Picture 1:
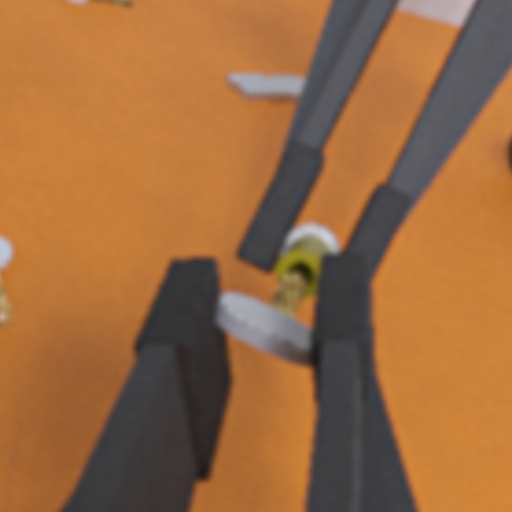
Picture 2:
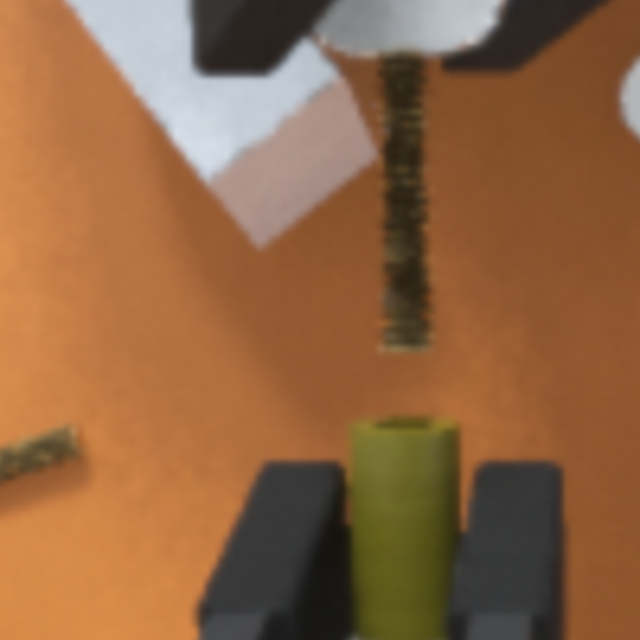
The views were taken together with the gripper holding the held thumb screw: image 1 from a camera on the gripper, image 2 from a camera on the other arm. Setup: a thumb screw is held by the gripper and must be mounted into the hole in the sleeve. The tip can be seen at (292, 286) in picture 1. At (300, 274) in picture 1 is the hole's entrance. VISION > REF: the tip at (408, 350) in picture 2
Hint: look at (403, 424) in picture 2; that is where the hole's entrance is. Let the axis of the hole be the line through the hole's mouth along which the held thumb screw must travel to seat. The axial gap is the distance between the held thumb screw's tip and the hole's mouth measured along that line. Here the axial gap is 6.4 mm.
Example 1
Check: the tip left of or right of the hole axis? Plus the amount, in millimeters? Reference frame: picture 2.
Right, 0.5 mm
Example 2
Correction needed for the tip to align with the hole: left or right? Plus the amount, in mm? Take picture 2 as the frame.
Left, 0.5 mm
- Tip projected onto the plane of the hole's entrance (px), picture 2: (409, 422)
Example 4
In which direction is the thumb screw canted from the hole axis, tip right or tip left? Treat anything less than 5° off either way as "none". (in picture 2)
none
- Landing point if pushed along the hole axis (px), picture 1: (296, 279)
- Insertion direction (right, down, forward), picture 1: [0.00, -0.14, 0.99]
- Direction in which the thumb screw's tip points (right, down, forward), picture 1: [-0.01, -0.14, 0.99]
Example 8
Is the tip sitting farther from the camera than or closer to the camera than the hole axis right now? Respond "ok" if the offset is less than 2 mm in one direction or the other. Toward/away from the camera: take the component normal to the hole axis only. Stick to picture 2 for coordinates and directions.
ok
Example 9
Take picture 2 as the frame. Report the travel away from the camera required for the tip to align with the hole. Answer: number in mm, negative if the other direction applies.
-1.1
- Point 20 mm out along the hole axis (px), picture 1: (288, 297)
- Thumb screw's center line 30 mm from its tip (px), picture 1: (273, 326)
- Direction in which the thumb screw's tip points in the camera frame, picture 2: [0.01, 0.99, 0.12]
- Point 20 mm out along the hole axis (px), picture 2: (400, 195)
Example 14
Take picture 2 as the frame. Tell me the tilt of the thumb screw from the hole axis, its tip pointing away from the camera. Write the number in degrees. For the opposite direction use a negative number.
0
